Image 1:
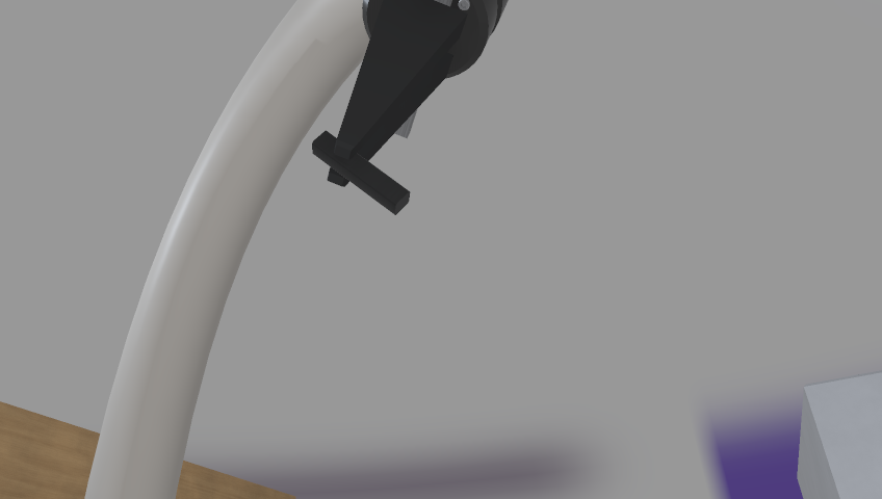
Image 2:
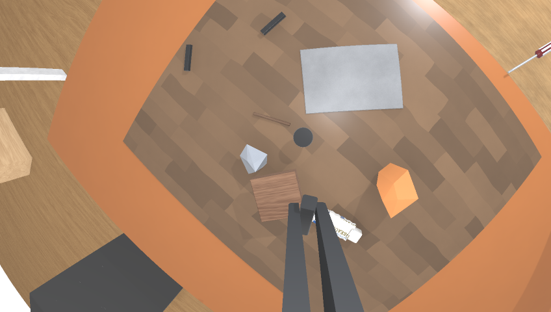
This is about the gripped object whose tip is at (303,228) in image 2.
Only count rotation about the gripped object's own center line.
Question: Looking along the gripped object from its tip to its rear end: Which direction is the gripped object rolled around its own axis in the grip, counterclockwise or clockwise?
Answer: counterclockwise
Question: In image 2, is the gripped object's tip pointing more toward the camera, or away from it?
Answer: away
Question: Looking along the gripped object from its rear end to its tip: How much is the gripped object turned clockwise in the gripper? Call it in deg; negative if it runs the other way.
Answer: +16.0
